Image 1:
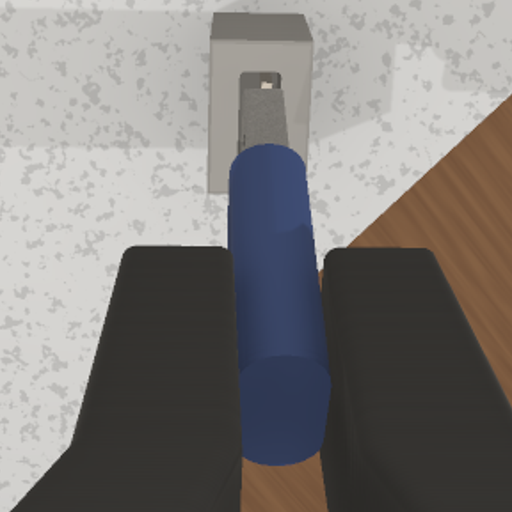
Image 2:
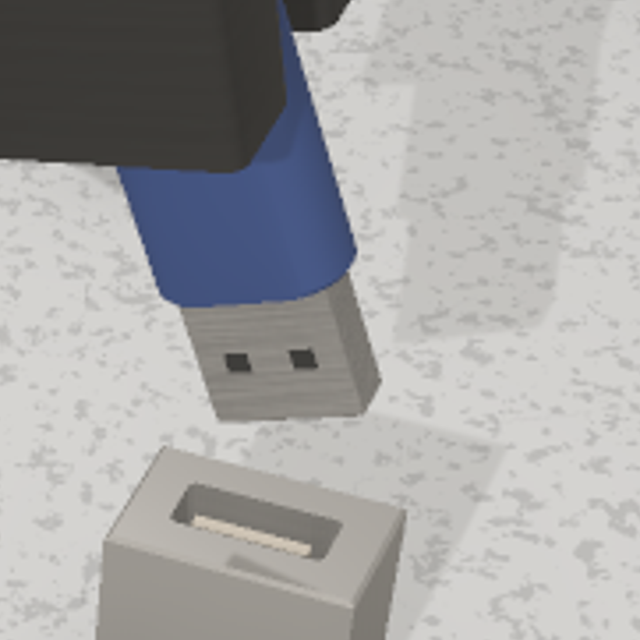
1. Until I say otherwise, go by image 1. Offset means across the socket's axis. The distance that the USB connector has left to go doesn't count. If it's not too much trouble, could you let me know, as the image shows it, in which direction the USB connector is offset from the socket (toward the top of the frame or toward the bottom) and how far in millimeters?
Toward the top of the frame, 2.2 mm
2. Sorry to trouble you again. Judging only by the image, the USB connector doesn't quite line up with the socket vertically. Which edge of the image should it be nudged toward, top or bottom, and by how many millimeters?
Bottom, 2.2 mm
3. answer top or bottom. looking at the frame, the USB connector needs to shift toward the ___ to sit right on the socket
bottom
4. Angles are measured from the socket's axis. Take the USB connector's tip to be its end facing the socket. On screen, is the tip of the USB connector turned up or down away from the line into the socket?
up
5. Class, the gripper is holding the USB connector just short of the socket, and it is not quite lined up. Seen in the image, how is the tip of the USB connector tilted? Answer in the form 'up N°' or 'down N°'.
up 21°
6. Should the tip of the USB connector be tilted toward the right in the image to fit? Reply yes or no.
yes
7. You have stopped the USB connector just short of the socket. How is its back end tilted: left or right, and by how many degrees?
Right, 2°
